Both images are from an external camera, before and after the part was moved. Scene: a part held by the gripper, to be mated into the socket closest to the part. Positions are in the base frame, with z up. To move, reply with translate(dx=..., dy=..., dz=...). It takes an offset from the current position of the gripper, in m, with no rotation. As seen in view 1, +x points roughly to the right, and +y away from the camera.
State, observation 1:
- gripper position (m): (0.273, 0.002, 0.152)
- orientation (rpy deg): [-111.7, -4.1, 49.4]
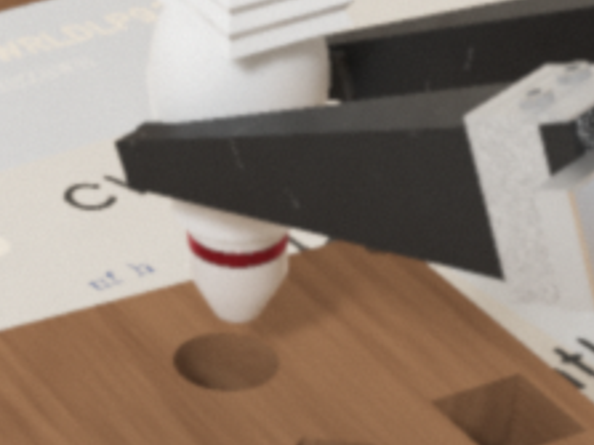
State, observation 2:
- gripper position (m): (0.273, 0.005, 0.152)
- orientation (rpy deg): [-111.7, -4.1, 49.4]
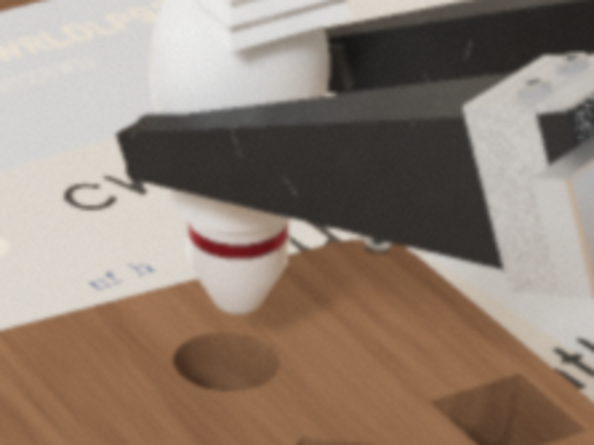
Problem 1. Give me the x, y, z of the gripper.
(0.273, 0.005, 0.152)
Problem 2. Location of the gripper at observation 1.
(0.273, 0.002, 0.152)
